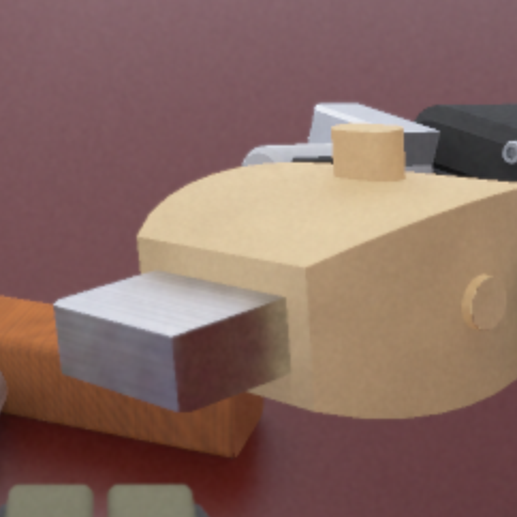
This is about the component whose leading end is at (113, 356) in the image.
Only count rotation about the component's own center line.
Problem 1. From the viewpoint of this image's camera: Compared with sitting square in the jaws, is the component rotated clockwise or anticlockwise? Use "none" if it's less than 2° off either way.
Anticlockwise

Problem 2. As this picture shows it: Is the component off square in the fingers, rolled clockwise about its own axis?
No

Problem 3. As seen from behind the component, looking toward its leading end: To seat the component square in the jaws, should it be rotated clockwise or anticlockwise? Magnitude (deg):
12° anticlockwise
